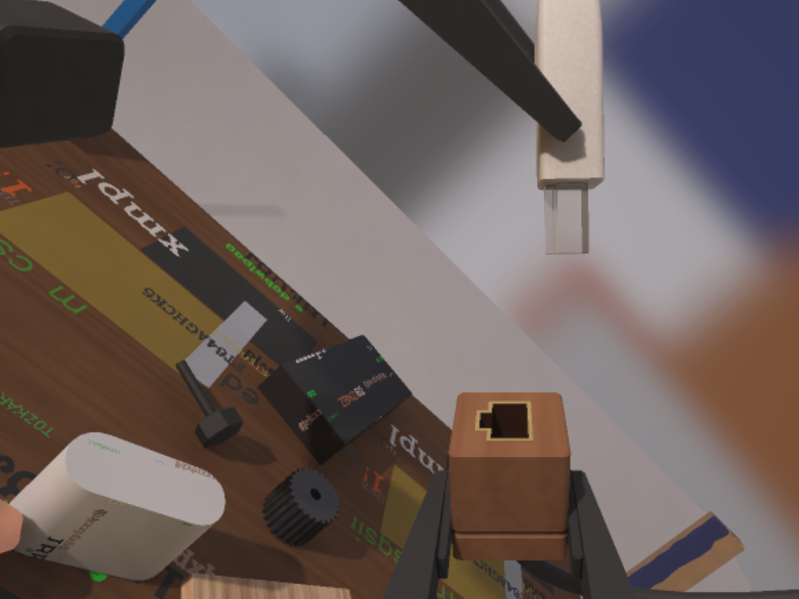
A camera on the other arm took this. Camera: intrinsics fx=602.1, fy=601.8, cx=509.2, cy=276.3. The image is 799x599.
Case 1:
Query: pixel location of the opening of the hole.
(509, 420)
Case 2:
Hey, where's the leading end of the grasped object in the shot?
(570, 254)
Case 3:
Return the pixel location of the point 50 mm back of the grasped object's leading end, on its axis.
(566, 25)
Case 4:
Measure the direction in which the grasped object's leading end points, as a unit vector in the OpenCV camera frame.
[0.02, 1.00, 0.03]
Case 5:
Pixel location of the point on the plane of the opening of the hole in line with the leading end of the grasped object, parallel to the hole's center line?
(567, 351)
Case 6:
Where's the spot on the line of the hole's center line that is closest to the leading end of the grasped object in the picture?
(509, 302)
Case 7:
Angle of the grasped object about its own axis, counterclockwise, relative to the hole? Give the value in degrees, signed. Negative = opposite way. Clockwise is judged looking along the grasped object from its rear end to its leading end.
0.8
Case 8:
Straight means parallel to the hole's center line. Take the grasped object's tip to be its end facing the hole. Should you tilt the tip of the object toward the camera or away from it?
away
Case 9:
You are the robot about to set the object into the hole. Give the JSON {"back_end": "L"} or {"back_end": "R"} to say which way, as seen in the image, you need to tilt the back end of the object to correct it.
{"back_end": "R"}
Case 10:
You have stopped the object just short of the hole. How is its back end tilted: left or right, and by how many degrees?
Left, 2.2°
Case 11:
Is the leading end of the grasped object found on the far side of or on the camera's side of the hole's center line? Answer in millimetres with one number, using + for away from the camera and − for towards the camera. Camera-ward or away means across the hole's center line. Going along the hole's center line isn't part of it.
30.3
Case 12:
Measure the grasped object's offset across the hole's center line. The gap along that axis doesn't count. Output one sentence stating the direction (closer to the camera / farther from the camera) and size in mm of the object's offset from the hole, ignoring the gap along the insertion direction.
The object is 30.3 mm farther from the camera.
